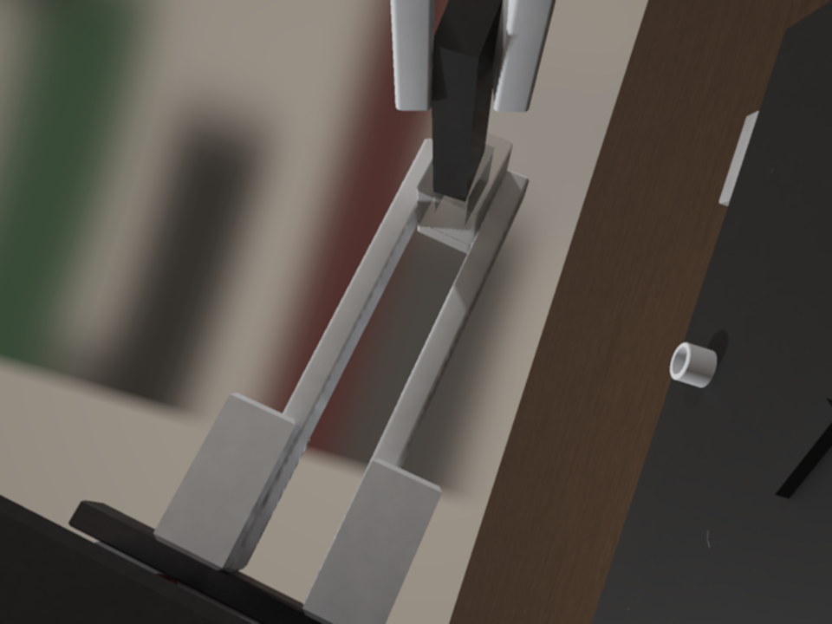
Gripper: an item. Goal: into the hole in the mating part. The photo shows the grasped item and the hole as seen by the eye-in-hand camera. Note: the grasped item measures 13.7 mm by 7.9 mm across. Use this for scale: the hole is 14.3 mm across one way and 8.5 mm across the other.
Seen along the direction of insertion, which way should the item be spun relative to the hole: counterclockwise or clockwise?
It should be spun clockwise.
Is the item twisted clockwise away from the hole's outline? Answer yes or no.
No
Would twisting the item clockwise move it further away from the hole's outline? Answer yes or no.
No
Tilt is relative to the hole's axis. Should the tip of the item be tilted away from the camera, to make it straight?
No
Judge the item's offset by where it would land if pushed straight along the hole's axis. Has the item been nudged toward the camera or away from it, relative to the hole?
Toward it
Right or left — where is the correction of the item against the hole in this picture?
Right
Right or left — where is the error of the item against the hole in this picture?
Left
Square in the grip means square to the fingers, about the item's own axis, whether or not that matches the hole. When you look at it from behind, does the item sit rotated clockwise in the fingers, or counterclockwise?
clockwise
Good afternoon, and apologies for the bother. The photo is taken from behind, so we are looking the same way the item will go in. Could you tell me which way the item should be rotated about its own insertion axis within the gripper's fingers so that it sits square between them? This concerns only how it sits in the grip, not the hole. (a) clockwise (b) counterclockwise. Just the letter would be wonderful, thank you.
b
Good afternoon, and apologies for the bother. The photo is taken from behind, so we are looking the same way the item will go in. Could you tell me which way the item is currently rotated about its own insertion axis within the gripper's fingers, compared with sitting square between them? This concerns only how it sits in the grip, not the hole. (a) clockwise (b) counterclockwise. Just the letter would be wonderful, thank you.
a
